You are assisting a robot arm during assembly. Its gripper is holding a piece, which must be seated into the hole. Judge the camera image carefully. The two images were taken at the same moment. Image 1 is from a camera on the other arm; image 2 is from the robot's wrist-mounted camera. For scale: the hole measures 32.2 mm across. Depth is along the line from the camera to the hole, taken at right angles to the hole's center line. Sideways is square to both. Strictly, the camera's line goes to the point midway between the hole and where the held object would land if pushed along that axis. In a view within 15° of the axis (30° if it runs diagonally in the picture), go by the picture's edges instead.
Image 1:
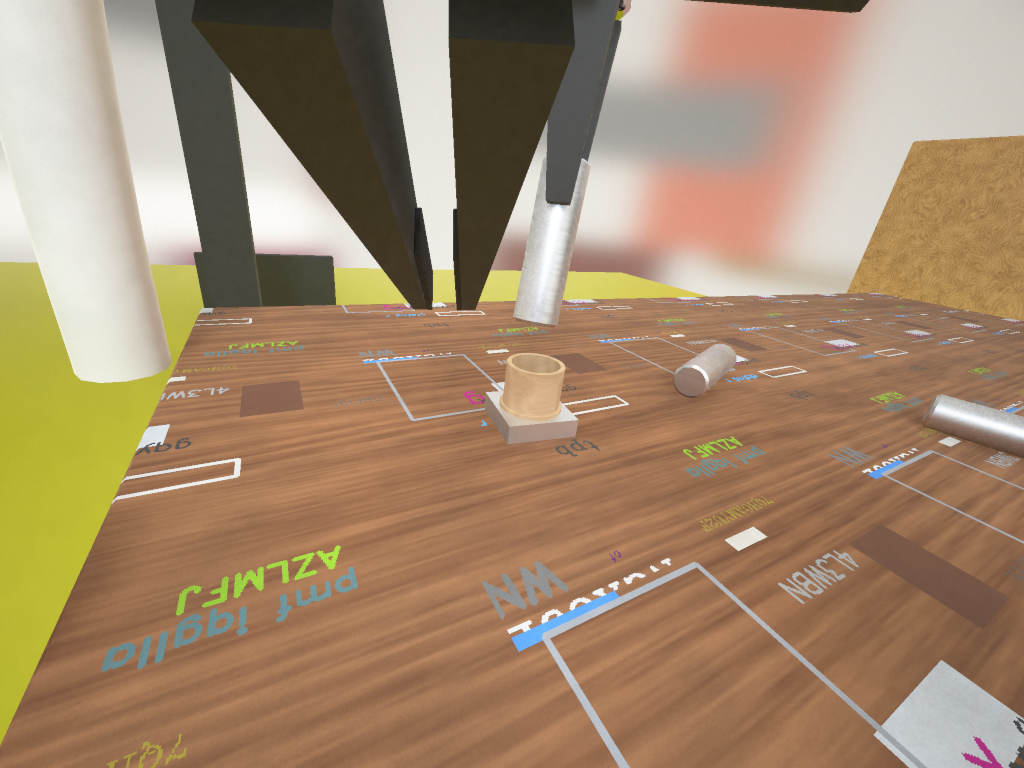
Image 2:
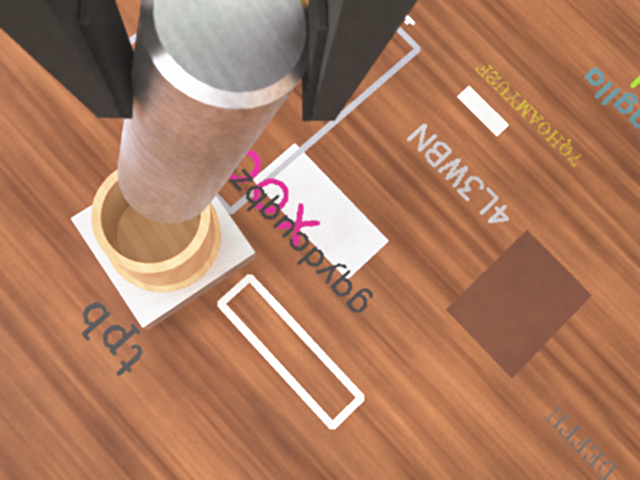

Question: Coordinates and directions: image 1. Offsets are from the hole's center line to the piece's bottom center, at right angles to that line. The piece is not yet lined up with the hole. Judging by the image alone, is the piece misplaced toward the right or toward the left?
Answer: Toward the left

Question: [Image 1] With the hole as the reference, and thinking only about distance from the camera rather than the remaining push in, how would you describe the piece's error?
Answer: Further from the camera than the target

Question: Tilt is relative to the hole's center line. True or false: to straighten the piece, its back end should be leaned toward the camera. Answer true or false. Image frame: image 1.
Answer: true

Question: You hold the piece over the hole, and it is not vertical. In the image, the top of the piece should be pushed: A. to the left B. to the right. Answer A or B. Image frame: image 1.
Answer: A

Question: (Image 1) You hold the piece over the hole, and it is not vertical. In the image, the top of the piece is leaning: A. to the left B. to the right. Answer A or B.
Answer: B

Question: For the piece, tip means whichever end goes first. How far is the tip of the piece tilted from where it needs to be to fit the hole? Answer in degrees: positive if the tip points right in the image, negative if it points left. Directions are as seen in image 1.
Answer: -4°
